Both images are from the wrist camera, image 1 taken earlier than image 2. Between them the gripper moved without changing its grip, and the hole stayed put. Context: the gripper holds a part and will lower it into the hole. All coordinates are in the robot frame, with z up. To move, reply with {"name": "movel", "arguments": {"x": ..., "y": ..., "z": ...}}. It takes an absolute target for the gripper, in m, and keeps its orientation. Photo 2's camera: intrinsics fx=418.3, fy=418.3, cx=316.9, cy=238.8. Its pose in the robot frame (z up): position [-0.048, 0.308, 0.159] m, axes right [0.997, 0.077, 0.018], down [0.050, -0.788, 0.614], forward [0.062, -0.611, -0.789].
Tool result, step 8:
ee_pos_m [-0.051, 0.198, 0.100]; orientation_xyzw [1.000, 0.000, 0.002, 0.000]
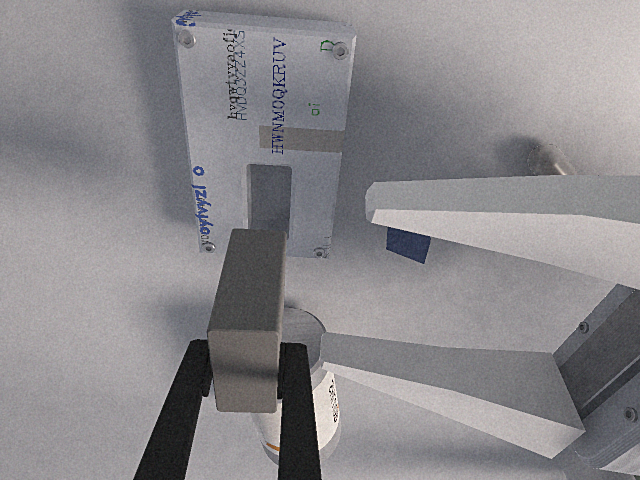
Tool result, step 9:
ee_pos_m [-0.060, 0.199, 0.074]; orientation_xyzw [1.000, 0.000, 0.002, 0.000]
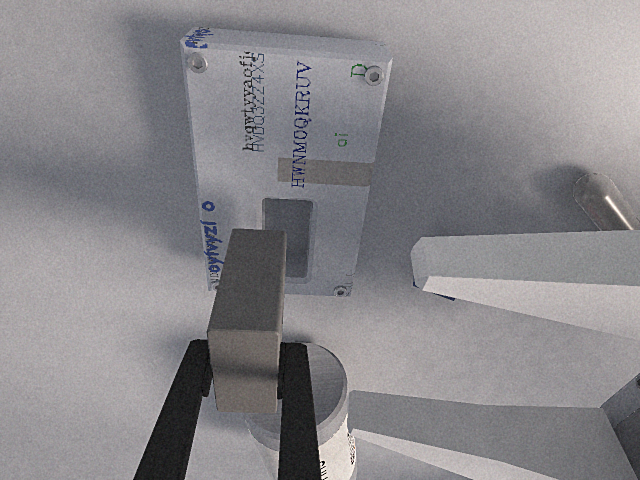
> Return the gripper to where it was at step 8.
{"name": "movel", "arguments": {"x": -0.051, "y": 0.198, "z": 0.100}}
